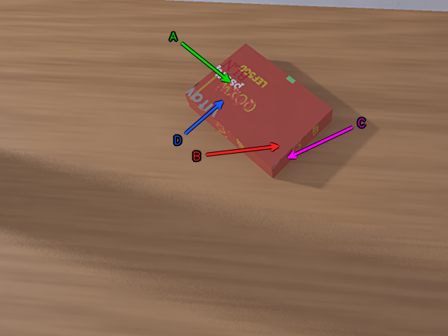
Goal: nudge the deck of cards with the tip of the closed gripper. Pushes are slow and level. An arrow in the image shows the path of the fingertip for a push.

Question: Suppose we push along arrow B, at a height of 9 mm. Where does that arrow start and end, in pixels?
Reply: From (206, 154) to (277, 146)

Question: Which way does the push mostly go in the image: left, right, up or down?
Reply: right

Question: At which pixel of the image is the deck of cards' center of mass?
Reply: (258, 107)

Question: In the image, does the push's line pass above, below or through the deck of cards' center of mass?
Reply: Below it

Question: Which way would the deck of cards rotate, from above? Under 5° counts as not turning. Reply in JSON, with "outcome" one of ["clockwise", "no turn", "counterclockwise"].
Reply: {"outcome": "counterclockwise"}
